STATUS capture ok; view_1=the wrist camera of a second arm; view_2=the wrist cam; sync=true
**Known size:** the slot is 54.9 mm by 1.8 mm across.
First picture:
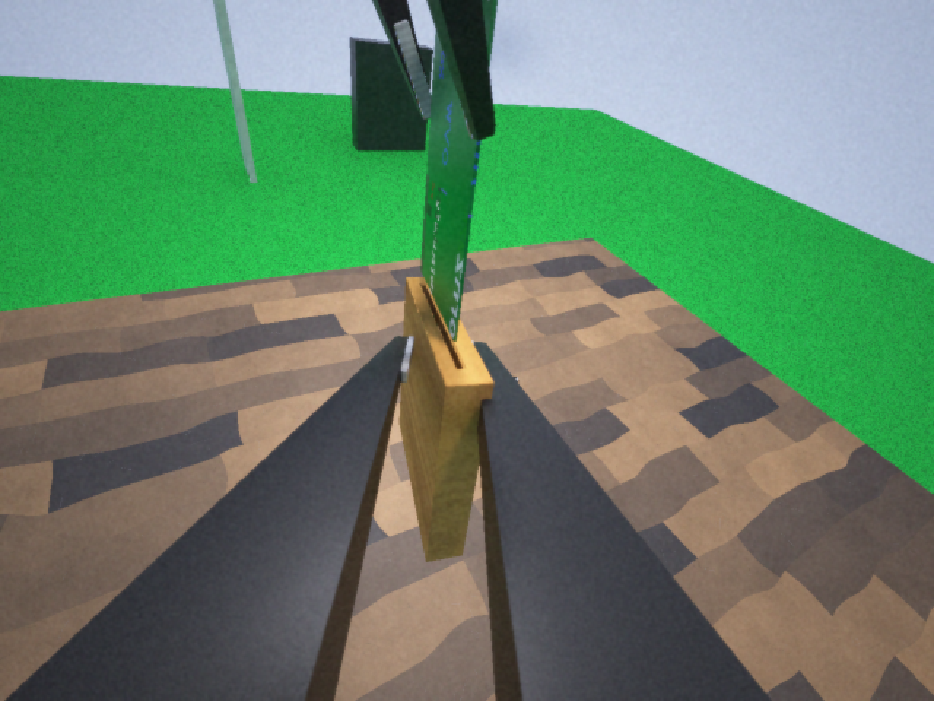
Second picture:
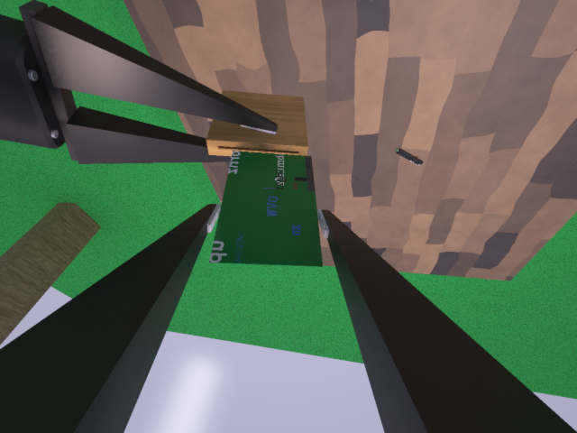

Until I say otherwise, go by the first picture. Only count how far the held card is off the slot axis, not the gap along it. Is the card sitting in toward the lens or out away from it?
out
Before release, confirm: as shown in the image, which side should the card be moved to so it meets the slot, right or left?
Right
